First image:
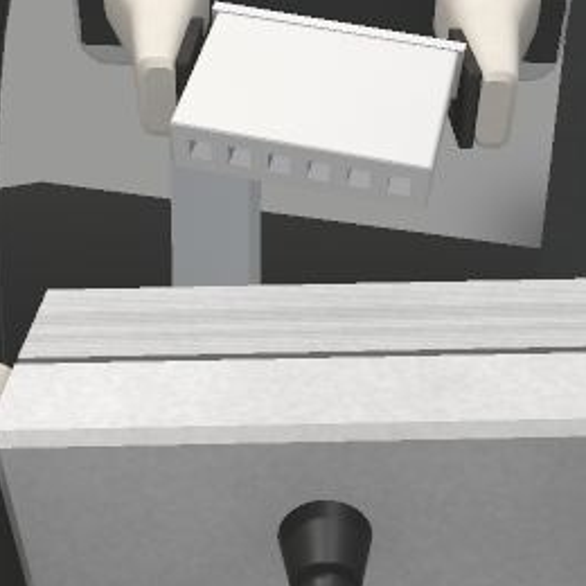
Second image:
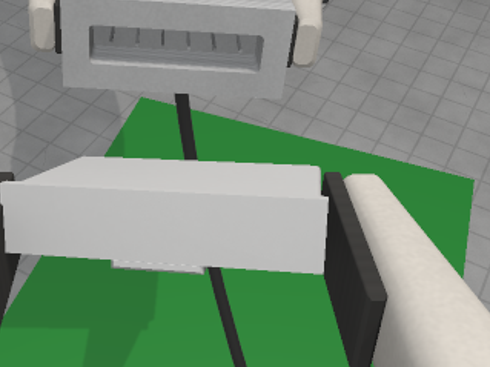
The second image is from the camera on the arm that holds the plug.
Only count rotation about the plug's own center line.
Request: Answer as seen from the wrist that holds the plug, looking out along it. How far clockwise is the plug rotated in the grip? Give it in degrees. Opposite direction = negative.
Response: 1
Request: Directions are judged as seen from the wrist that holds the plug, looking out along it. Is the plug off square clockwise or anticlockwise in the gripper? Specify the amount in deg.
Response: 1° clockwise
